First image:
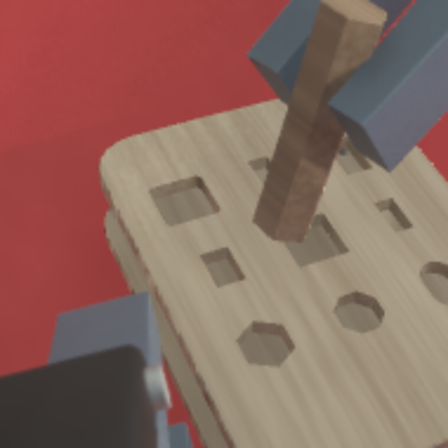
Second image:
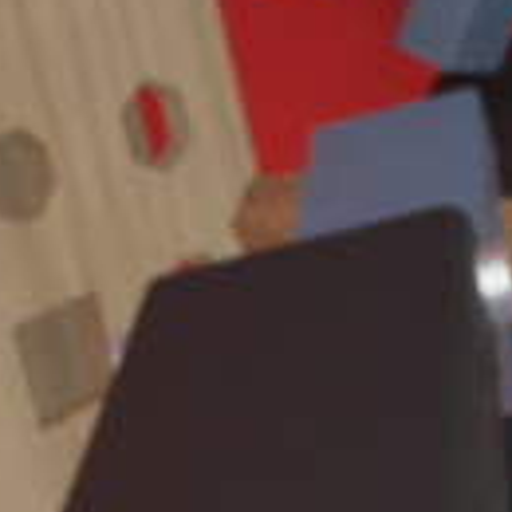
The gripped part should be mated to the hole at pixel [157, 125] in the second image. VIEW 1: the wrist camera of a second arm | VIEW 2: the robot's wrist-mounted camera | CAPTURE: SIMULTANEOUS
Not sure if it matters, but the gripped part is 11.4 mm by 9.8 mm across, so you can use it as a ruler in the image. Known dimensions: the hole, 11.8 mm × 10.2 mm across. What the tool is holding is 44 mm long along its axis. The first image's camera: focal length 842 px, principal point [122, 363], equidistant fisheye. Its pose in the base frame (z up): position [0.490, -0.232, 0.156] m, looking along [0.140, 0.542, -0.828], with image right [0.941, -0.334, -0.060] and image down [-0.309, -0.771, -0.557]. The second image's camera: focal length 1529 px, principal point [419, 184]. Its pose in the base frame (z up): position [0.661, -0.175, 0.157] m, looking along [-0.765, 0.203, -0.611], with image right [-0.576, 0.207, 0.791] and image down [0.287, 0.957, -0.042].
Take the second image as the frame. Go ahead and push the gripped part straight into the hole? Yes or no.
No. Swing the gripped part's tail end 5.8 deg up in the image and 12.4 deg away from the camera, pivoting on its tip. Turn it 15.2 deg clockwise, as seen from its tail end. Shift the gripped part 11.4 mm up in the image and 3.7 mm away from the camera. Then guide it straight in.
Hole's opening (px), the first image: [265, 343]
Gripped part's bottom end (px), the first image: [281, 224]
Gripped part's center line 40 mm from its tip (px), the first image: [346, 31]
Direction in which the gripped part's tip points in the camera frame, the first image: [-0.14, 0.65, 0.75]
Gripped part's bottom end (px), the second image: [272, 220]
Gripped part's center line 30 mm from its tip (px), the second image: [458, 249]
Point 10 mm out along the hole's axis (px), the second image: [217, 120]
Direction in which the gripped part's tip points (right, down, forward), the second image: [-0.64, -0.07, 0.76]
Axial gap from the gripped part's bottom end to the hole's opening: 20.9 mm
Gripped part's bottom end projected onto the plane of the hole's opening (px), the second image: [140, 225]
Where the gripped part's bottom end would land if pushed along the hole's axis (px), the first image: [272, 295]
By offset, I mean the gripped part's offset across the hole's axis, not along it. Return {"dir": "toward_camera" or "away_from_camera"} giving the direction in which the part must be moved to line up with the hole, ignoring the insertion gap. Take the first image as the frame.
{"dir": "toward_camera"}
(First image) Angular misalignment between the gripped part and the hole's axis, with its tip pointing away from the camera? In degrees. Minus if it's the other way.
-9.5
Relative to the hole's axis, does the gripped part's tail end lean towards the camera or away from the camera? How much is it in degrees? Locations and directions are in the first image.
Away, 9.5 deg
